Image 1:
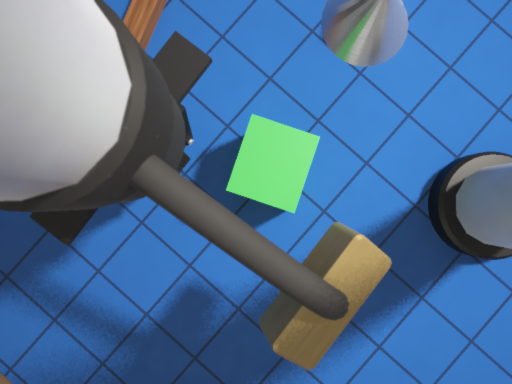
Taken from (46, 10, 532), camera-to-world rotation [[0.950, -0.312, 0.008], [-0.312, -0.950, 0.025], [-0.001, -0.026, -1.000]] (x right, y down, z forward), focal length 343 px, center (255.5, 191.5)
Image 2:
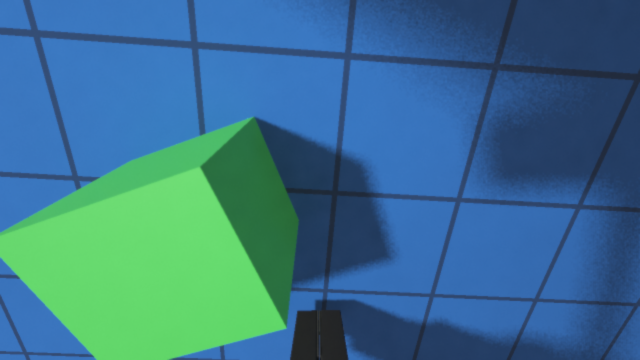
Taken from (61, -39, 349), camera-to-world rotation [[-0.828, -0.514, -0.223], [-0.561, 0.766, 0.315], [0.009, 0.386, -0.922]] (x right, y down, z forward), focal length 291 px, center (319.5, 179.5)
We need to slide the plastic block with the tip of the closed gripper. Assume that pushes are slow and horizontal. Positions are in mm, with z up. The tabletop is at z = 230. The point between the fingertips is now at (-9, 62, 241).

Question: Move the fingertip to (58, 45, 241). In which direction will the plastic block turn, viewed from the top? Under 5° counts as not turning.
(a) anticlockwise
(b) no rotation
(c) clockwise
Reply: c
